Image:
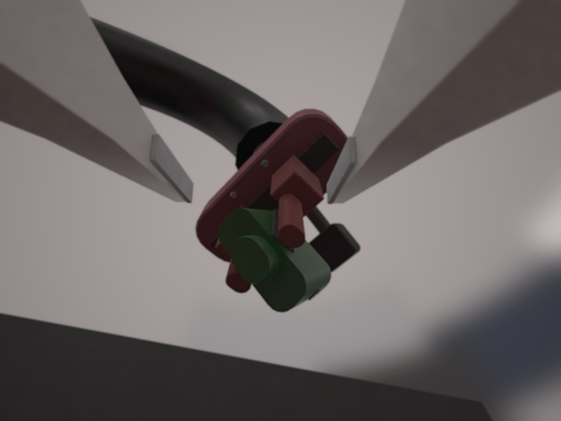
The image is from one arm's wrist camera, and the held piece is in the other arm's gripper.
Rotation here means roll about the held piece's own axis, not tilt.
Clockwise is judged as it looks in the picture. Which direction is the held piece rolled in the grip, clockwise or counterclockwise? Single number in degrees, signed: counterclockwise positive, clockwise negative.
6
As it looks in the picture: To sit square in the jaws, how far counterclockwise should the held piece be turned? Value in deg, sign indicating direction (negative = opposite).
-6
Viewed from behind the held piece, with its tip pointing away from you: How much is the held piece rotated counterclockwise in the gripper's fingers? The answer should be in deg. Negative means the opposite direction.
-6
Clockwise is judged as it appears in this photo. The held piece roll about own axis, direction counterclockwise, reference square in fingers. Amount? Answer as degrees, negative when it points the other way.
6
